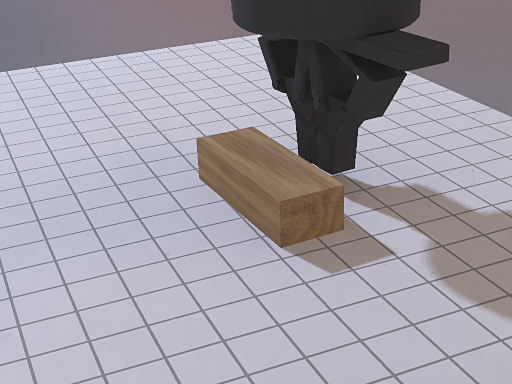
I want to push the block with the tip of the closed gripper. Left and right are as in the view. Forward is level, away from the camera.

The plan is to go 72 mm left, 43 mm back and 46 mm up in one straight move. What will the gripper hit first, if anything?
The block
